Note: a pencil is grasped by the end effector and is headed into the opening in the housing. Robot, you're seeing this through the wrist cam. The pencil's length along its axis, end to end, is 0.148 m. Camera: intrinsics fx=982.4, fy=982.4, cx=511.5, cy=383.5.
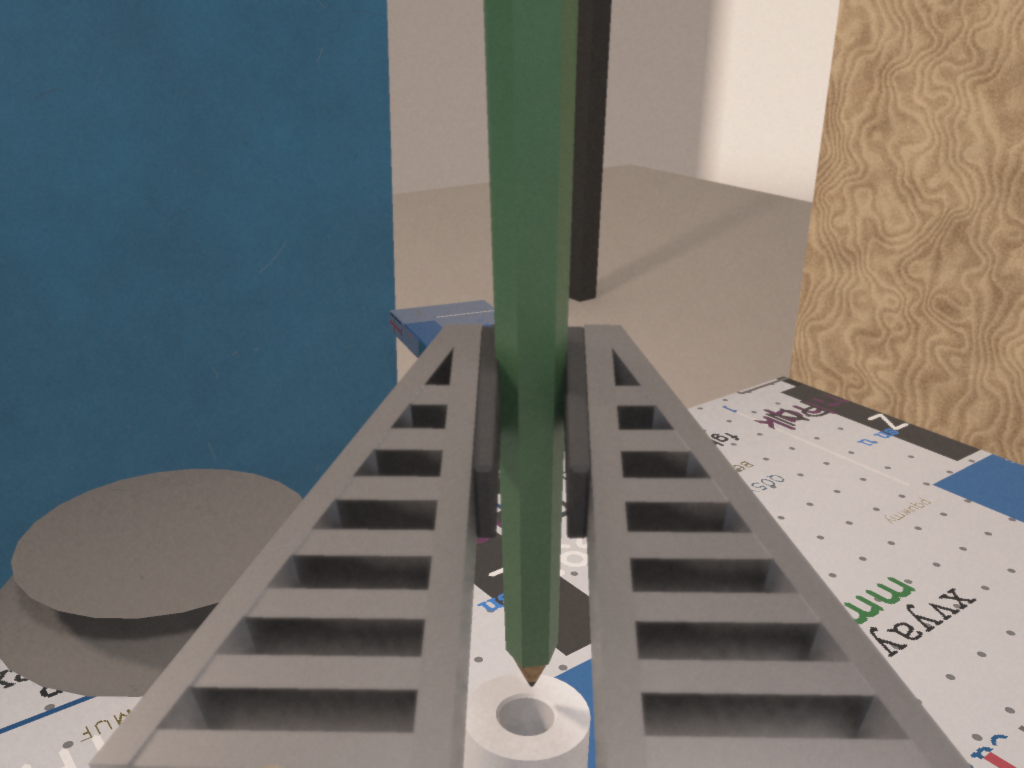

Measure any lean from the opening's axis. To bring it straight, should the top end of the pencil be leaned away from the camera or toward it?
Lean it 21 degrees away from the camera.
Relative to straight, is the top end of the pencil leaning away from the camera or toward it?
It leans 21 degrees toward the camera.
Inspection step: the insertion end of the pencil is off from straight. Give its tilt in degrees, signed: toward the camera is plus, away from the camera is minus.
-21°
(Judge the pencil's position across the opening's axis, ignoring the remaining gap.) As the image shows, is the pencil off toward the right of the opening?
Yes
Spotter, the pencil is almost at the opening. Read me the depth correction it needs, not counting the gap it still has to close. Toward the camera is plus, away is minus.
+2.8 mm
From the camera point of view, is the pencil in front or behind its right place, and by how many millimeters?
Behind, 2.8 mm
